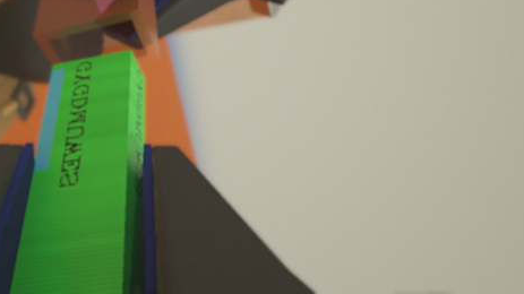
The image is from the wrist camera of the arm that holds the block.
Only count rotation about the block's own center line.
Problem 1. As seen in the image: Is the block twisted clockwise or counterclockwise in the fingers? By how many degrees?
Counterclockwise, 19°
